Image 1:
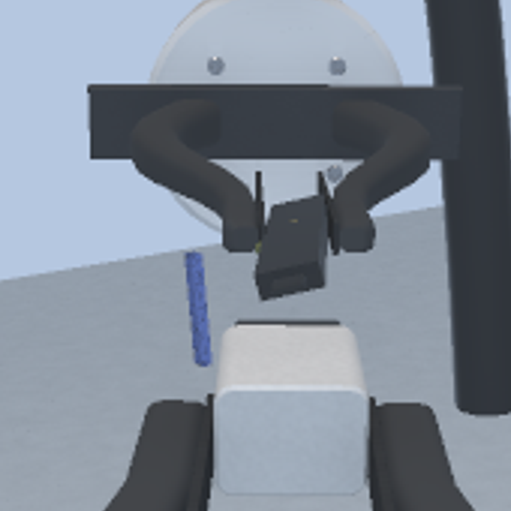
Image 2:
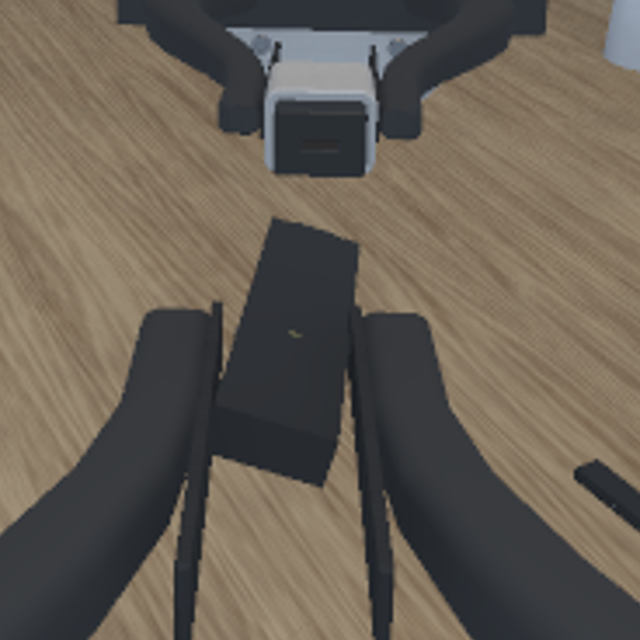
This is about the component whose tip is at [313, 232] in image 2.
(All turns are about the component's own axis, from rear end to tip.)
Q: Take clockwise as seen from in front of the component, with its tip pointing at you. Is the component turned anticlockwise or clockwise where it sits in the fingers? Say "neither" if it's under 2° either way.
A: anticlockwise

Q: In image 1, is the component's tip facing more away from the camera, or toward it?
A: toward
